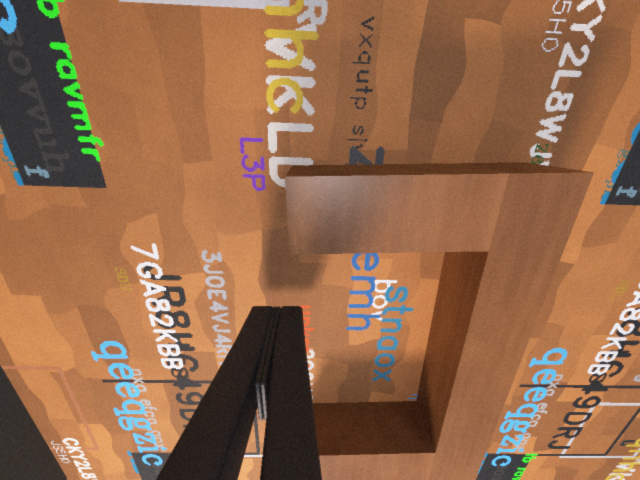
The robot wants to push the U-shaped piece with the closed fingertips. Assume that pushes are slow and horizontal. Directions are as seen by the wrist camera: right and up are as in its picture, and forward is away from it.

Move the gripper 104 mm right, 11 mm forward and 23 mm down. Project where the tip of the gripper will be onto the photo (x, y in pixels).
(489, 359)

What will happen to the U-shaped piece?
It slides along with almost no turn.
